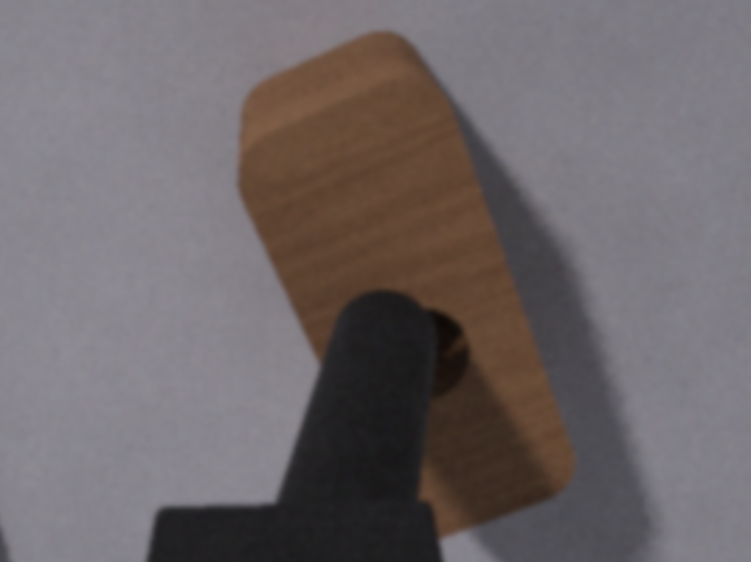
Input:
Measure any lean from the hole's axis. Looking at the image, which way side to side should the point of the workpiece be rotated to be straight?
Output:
Left
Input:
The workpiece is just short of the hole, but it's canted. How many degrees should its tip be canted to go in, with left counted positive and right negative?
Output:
+9.5°
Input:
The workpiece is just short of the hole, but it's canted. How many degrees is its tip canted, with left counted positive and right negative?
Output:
-9.5°
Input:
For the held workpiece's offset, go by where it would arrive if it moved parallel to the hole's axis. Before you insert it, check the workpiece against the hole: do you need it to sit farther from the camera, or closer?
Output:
Farther
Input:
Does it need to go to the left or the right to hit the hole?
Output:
right
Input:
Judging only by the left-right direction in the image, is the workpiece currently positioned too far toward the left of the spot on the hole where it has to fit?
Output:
Yes
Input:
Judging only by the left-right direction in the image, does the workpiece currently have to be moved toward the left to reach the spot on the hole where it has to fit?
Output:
No
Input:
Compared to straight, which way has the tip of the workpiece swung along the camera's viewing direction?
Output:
Away from the camera
